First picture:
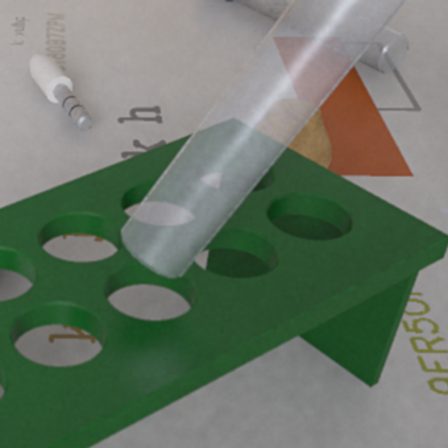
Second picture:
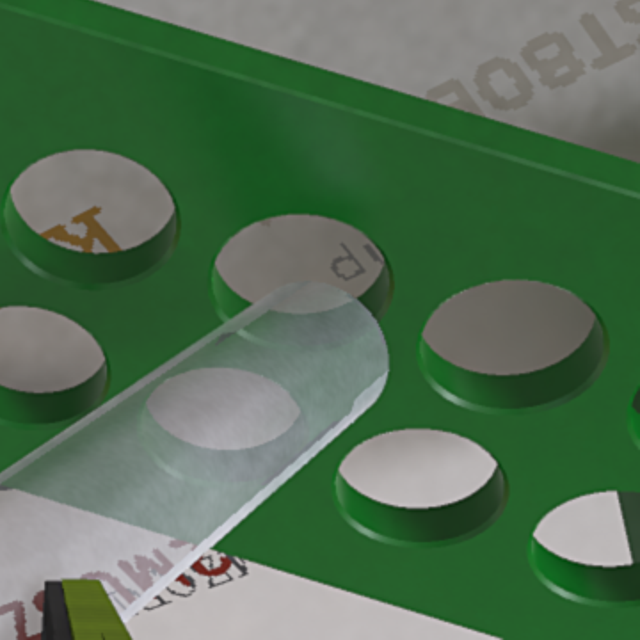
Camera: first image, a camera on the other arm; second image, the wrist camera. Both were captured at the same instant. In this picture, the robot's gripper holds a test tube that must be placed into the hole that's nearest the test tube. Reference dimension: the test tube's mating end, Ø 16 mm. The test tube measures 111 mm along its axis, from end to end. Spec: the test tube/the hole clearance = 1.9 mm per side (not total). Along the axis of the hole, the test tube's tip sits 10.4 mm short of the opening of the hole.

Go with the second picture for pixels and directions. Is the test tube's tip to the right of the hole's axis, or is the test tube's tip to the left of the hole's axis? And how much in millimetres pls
Right, 2 mm

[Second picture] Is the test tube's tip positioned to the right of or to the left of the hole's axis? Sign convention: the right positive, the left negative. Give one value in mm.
2

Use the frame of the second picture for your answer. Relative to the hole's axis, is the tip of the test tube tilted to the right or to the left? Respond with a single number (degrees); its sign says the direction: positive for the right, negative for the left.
22.1

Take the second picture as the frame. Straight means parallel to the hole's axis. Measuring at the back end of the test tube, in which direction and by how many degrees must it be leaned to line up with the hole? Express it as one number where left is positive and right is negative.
-22.1°

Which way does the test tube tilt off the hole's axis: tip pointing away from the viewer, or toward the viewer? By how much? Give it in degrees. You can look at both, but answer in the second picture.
Away, 24.2 deg

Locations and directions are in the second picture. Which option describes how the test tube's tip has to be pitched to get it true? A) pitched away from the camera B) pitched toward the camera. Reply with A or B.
B
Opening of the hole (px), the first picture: (150, 289)
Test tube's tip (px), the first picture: (149, 254)
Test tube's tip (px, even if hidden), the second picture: (319, 348)
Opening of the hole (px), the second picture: (299, 285)
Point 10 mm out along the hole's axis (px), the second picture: (301, 343)
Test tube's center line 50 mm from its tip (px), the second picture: (108, 511)
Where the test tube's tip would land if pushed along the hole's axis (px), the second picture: (316, 287)
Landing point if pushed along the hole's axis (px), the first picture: (145, 293)
